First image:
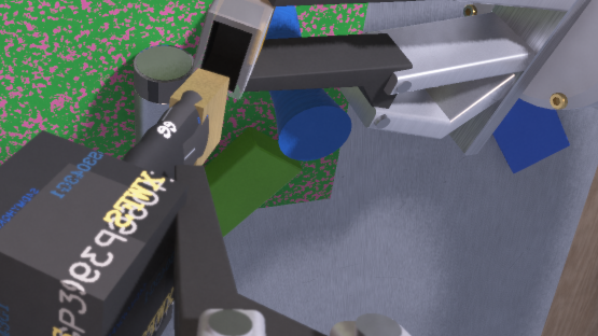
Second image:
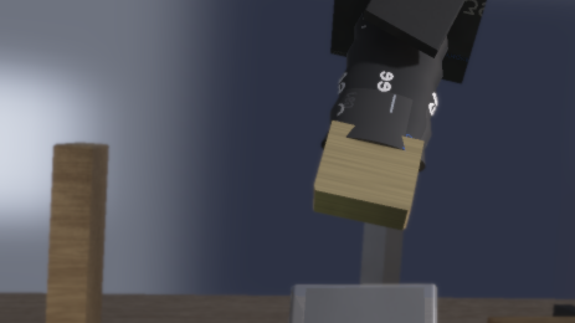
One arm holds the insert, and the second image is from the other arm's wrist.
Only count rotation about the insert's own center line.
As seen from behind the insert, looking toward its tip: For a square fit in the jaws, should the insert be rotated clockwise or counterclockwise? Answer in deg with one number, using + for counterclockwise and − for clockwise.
+4

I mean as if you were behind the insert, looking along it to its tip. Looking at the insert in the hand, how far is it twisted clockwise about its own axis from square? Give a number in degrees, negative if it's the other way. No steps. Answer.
+4

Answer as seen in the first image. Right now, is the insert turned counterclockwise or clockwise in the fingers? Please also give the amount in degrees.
Clockwise, 4°

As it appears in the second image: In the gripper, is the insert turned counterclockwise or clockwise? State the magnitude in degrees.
Counterclockwise, 4°
